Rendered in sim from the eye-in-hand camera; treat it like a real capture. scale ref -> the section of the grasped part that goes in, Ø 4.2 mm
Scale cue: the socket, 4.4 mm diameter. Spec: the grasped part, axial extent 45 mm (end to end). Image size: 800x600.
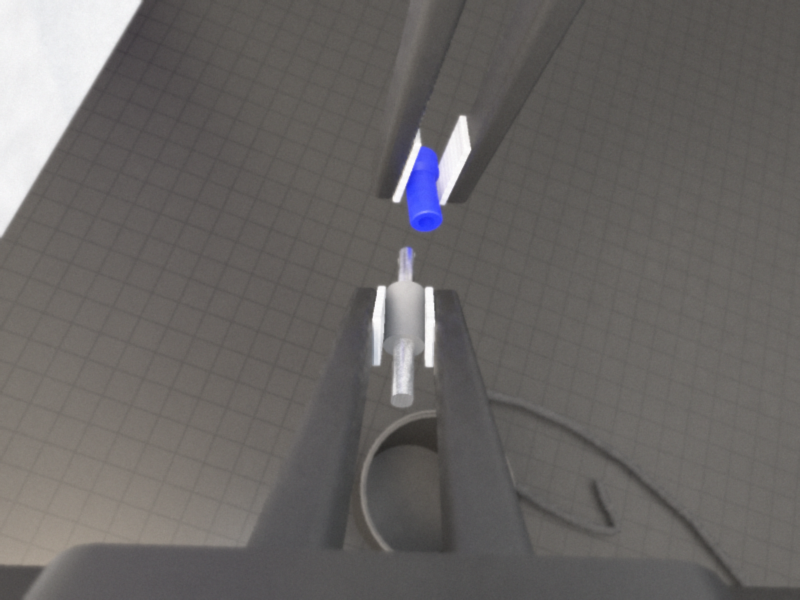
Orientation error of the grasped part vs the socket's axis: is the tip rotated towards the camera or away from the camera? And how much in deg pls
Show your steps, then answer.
If it were straight, the grasped part would be seen about 53° from end-on
It's seen about 48° from end-on
Its back end leans 53 - 48 = 5° towards the camera, so its tip points away from the camera
Answer: 5° away
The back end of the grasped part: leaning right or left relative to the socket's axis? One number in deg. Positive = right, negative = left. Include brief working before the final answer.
Tip at [406, 251]
30 mm back along its center line: [403, 344]
If it were straight, that would be at [419, 348]
The difference has a component of 15.0 px left
At about 4.12 px/mm, that's 15.0 / 4.12 = 3.6 mm
Its back end leans asin(3.6 / 30) = 7° that way, so its tip points right
Answer: -7
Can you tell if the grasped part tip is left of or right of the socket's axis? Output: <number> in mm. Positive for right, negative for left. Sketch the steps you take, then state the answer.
Tip at [406, 251], socket at [426, 222]
Gap along the axis ≈ 6.6 mm
Pushed straight in, it lands at [404, 232]
Its miss has a component of 23.5 px left
Scale that way ≈ 3.72 px/mm
Offset = 23.5 / 3.72 = 6.3 mm
Answer: -6.3
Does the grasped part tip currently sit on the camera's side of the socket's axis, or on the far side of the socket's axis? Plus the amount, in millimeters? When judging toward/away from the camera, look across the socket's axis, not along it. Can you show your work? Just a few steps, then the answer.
Tip at [406, 251], socket at [426, 222]
Gap along the axis ≈ 6.6 mm
Pushed straight in, it lands at [404, 232]
Its miss has a component of 7.2 px away from the camera
Scale that way ≈ 2.35 px/mm
Offset = 7.2 / 2.35 = 3.1 mm
Answer: 3.1 mm to the far side
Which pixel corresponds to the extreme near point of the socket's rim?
[425, 216]
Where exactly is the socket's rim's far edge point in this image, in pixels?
[427, 227]
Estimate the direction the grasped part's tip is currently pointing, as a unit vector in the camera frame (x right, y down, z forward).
[0.03, -0.79, 0.61]
